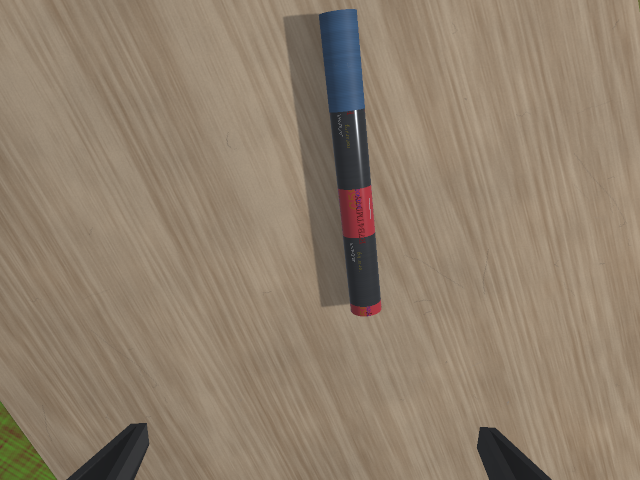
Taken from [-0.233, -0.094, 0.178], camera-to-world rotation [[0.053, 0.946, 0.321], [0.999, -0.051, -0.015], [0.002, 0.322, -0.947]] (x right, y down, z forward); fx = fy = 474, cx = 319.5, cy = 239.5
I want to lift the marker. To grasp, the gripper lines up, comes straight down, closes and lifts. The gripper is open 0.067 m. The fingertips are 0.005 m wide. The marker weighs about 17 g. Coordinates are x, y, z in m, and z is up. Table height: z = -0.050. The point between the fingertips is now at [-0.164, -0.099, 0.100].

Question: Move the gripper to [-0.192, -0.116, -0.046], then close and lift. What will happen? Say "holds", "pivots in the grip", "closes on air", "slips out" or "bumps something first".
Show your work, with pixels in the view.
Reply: Open fingertips: [206, 169] and [347, 172]
Their height above the table: 0.004 m
Way in: a finger hits the marker at [354, 182].
Answer: bumps something first
